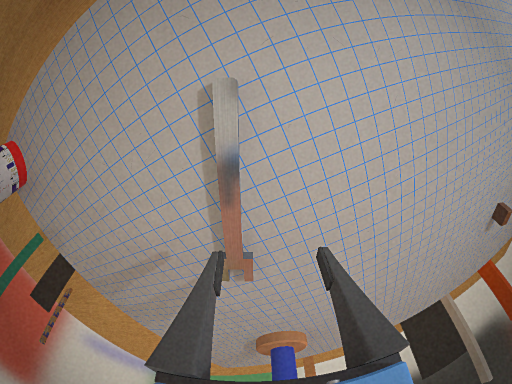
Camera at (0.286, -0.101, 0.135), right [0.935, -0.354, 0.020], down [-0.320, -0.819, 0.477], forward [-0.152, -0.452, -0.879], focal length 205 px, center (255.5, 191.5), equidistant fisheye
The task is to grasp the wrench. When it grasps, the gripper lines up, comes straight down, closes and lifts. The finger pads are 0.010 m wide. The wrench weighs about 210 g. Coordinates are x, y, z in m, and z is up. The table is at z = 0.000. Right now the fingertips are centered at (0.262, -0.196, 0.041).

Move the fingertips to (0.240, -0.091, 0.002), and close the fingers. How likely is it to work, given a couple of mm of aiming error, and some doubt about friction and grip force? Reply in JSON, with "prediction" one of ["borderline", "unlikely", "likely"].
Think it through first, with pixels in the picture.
Open fingertips: (140, 110) and (227, 99)
Their height above the table: 0.002 m
Way in: a finger hits the wrench at (226, 92).
Answer: {"prediction": "unlikely"}

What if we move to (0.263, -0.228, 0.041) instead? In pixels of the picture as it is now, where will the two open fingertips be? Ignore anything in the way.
(243, 282) and (324, 276)
